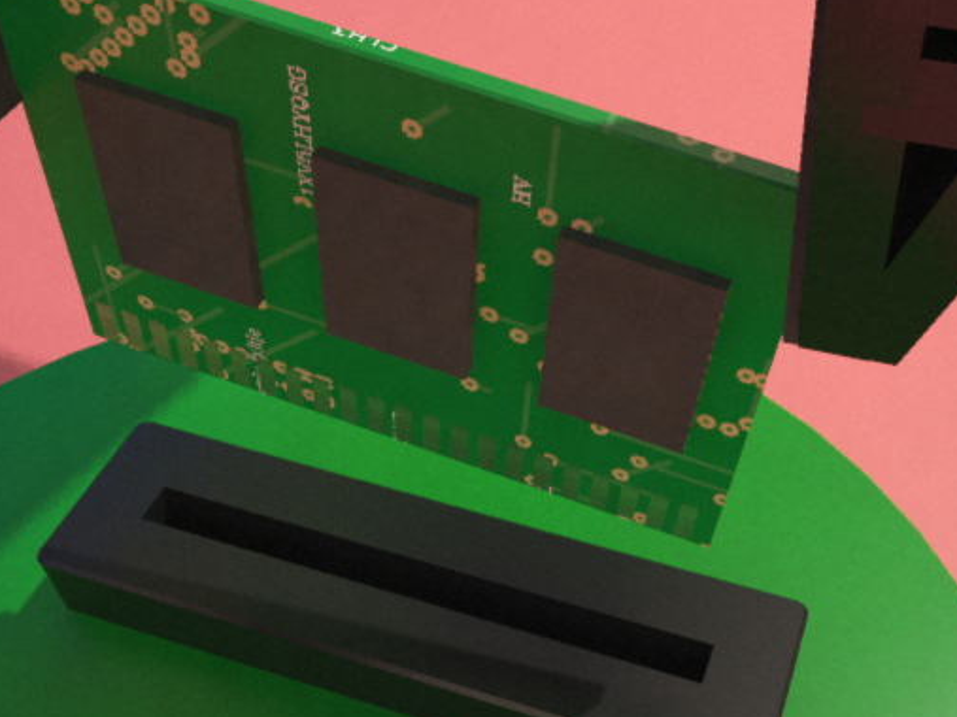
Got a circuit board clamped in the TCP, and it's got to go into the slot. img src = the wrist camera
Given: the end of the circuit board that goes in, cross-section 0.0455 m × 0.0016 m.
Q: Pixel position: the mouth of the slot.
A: [417, 579]

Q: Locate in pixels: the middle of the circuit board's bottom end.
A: [398, 432]

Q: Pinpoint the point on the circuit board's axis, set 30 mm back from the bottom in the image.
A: [389, 57]

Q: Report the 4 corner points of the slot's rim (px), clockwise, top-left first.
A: [164, 486], [714, 645], [702, 684], [140, 518]

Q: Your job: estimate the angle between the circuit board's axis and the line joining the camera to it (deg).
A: 38°

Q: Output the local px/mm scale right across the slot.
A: 12.9

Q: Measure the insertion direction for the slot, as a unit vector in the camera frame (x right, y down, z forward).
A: [-0.02, 0.64, 0.77]

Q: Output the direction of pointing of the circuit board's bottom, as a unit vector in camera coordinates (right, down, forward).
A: [-0.13, 0.61, 0.78]

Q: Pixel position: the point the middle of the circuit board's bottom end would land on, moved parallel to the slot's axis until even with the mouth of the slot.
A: [423, 565]

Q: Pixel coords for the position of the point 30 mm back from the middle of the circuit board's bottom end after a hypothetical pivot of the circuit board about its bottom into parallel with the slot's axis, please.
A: [324, 40]

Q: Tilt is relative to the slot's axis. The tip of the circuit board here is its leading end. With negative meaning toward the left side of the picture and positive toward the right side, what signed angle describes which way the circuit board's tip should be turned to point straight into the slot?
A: +6°

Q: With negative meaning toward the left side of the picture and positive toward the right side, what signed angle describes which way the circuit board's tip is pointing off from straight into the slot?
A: -6°

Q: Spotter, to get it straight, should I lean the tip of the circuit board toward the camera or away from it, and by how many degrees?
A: Toward the camera, 4°

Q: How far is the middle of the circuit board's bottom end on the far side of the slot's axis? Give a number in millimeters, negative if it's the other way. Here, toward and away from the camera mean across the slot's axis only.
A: 1.2

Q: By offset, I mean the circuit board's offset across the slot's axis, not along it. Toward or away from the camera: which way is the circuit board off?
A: Away from the camera

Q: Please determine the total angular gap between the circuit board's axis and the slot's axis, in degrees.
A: 7°
